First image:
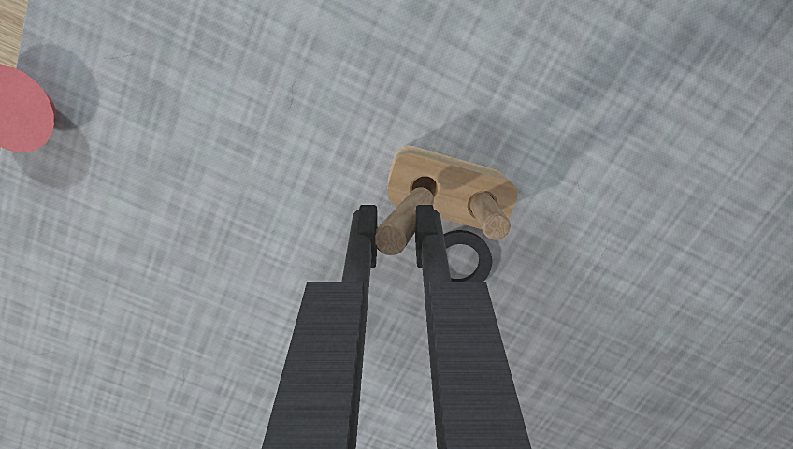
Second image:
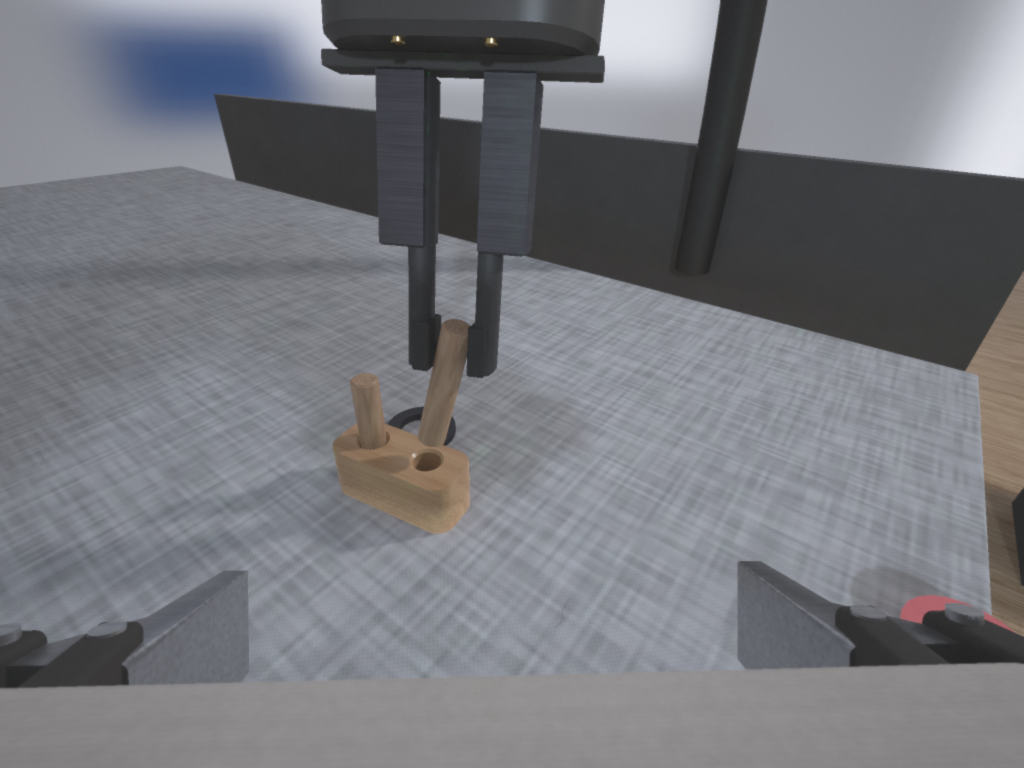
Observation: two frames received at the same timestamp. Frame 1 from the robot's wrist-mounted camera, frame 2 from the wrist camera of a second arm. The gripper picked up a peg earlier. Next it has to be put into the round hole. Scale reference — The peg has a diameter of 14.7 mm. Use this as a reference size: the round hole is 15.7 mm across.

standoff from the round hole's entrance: 13.0 mm

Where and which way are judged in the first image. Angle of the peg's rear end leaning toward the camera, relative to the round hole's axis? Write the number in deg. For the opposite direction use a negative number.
4

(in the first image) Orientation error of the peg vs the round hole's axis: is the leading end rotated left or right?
right

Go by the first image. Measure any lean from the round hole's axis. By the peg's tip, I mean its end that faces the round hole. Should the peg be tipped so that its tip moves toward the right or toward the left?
Its tip should move toward the left.
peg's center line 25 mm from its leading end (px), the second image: (439, 403)
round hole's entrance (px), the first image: (424, 189)
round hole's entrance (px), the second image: (426, 459)
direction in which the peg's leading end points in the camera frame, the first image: [0.25, -0.30, 0.92]
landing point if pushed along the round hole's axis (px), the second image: (432, 457)
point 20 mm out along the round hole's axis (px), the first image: (427, 198)

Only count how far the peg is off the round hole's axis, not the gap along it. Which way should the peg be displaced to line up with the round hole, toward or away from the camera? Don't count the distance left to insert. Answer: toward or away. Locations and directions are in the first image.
toward

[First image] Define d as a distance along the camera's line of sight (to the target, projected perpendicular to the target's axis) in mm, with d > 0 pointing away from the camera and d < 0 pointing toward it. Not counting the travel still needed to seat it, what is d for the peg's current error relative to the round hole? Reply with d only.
1.9
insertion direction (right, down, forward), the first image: [0.00, -0.33, 0.95]
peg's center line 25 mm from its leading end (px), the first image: (412, 211)
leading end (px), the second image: (431, 438)
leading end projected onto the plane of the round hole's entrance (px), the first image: (420, 193)

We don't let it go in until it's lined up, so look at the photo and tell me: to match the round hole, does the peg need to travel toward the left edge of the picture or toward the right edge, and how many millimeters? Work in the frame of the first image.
Toward the right edge, 3.2 mm

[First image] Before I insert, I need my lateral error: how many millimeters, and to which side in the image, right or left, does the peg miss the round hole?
3.2 mm, left
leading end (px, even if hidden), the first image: (421, 199)

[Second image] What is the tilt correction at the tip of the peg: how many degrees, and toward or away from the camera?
7° toward the camera
